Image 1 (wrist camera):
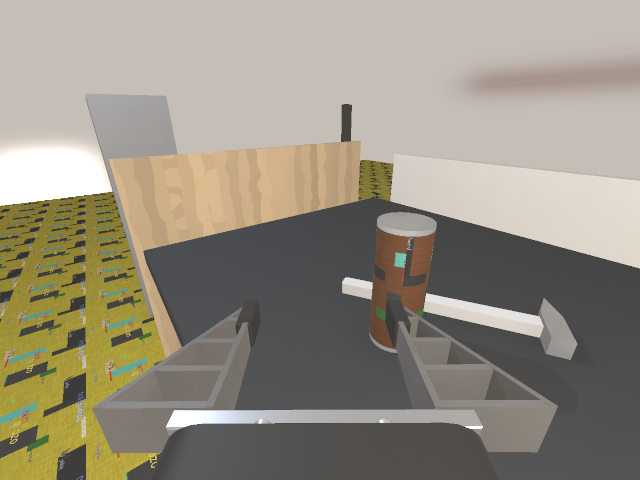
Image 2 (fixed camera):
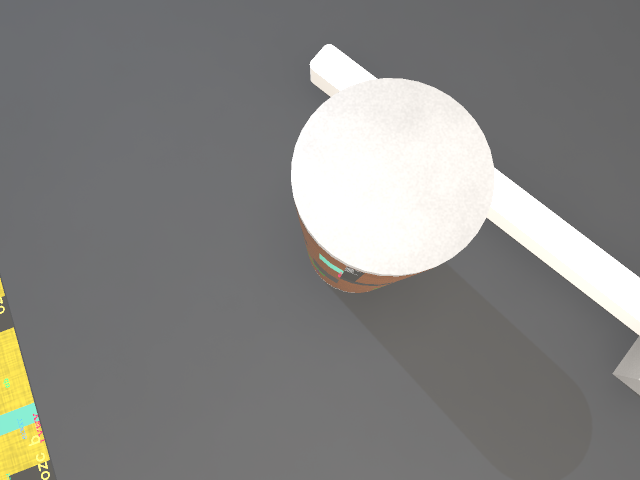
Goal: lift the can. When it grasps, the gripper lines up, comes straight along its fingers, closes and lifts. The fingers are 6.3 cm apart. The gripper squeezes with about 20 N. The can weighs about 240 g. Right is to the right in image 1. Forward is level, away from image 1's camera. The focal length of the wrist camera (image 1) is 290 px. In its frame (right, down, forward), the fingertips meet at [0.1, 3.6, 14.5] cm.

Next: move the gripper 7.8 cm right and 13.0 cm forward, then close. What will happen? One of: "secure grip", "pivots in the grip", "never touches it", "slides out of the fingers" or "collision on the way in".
secure grip

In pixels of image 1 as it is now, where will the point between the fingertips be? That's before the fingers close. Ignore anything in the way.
[406, 222]

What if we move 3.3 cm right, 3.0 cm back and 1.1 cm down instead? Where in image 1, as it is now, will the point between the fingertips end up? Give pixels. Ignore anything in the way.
[403, 377]

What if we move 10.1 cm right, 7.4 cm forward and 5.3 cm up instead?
[473, 174]

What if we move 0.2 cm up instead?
[322, 307]

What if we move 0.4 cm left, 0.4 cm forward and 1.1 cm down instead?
[315, 324]
